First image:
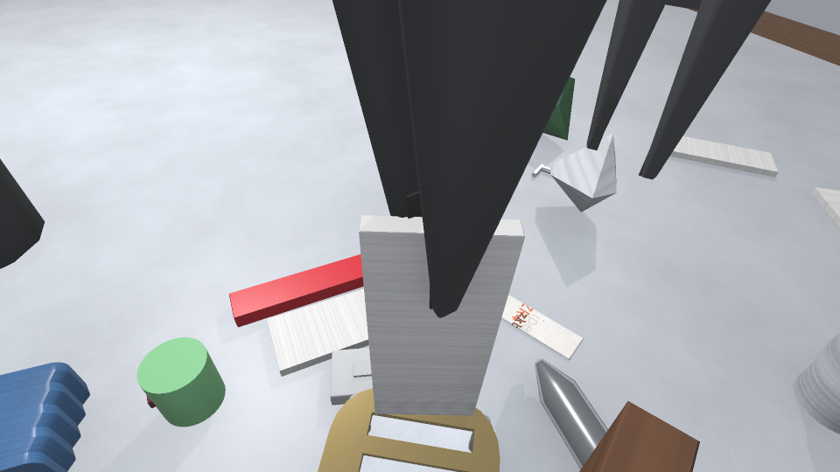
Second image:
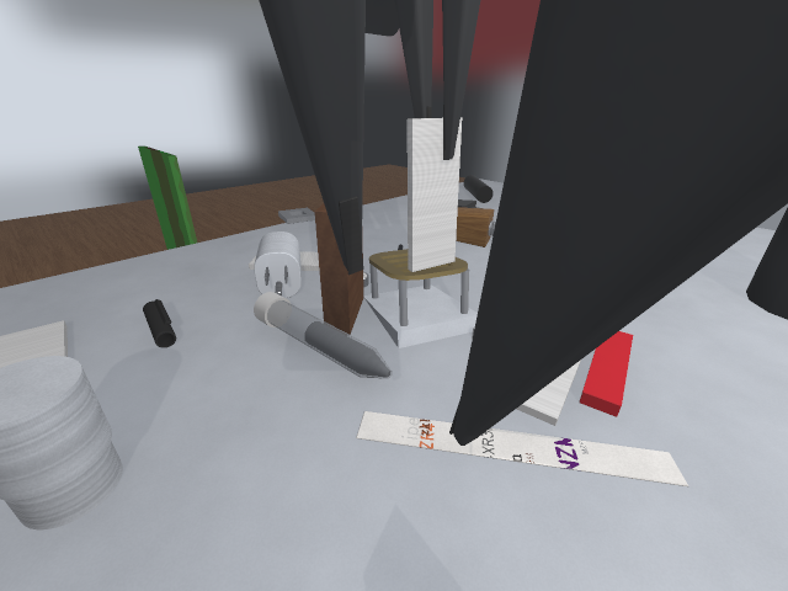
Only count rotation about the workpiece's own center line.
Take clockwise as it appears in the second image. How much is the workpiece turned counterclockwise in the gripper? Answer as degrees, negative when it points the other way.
-29
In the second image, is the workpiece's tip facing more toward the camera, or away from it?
away
